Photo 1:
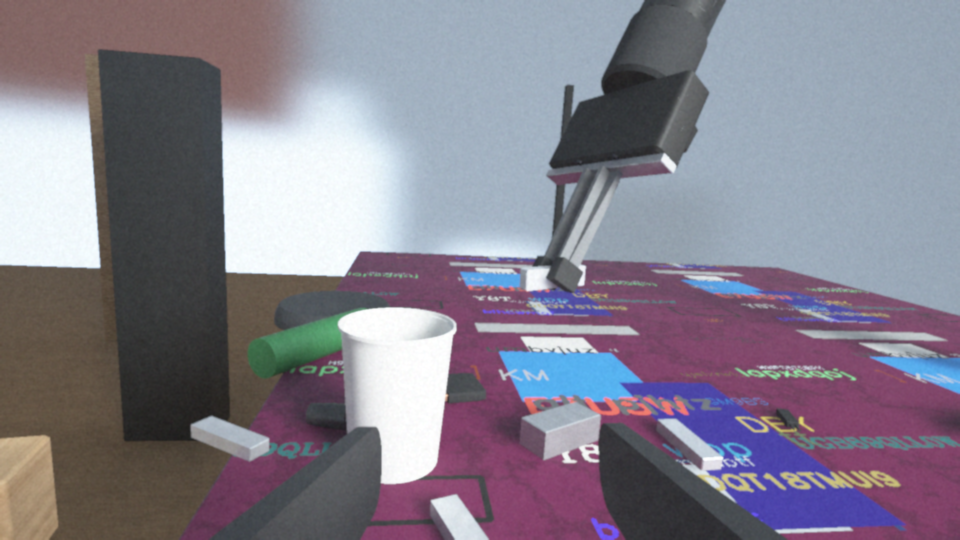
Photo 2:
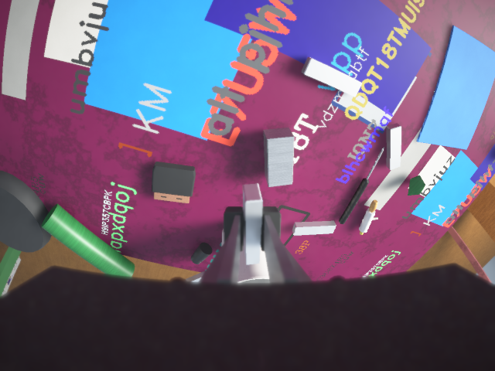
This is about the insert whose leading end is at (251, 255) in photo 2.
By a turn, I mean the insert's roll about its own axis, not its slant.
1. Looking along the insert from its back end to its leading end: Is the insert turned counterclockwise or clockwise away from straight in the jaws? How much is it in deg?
counterclockwise, 6.7°
